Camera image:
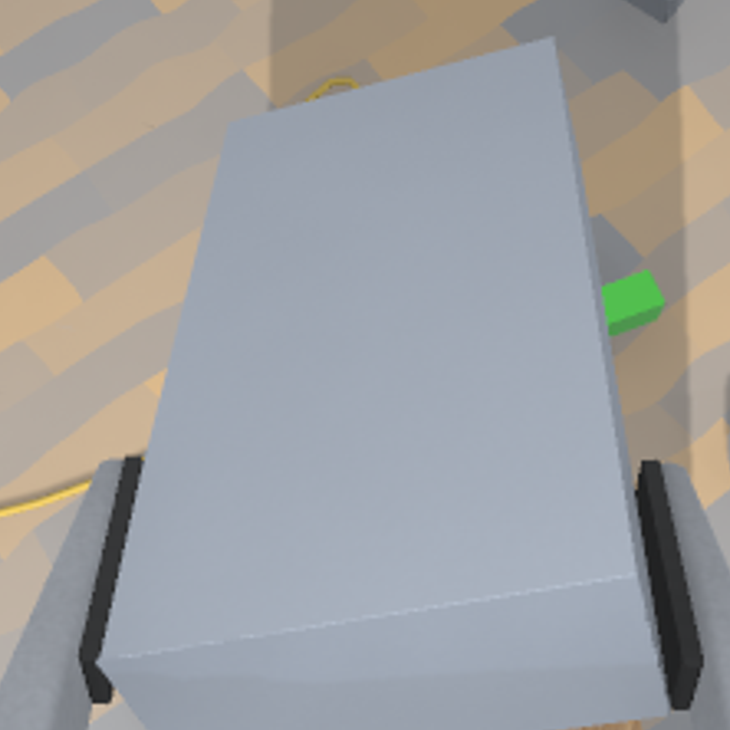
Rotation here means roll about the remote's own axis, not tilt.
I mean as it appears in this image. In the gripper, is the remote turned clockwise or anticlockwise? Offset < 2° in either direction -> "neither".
Anticlockwise

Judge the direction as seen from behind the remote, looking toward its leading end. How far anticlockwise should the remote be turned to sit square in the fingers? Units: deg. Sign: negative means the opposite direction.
-17
